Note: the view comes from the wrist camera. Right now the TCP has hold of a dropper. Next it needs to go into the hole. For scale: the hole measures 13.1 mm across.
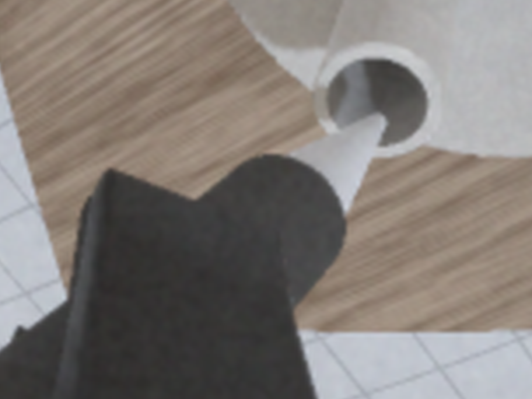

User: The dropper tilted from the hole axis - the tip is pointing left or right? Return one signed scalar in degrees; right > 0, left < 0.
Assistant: +13

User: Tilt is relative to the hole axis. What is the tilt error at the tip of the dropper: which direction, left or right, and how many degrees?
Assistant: Right, 13°

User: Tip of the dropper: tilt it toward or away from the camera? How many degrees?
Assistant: Toward, 10°

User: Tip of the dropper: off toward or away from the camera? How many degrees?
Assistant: Away, 10°

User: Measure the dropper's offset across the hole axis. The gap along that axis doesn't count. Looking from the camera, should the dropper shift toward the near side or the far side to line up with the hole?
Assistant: Near side

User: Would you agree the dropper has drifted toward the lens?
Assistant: No
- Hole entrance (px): (377, 103)
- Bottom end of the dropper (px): (377, 122)
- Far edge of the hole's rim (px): (366, 144)
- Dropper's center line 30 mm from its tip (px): (287, 212)
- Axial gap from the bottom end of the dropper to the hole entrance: 0.0016 m
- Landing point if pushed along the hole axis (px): (379, 115)
